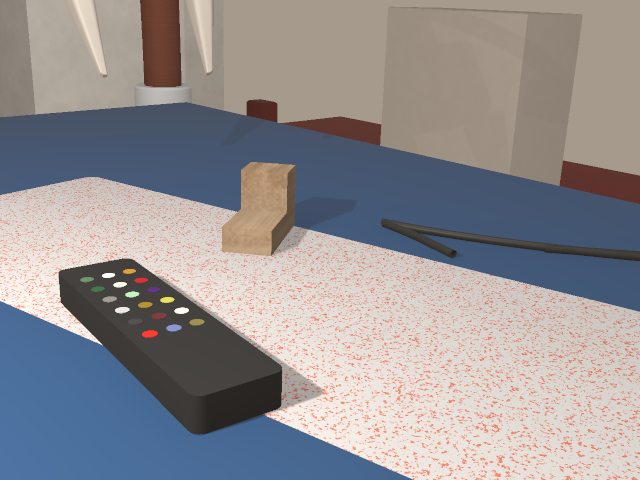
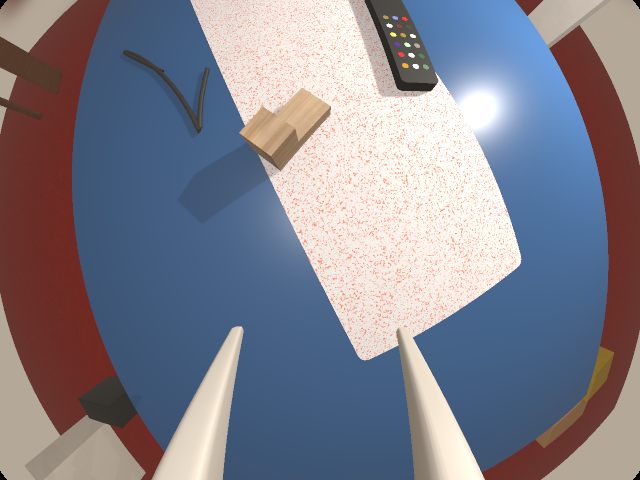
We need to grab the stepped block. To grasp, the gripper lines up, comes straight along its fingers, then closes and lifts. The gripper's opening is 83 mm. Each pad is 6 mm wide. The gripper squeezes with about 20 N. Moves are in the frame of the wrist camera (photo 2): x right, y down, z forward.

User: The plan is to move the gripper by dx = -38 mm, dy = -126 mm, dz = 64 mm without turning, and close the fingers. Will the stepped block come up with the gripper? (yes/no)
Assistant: no

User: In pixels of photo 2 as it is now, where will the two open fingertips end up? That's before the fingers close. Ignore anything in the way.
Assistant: (225, 147) and (324, 143)
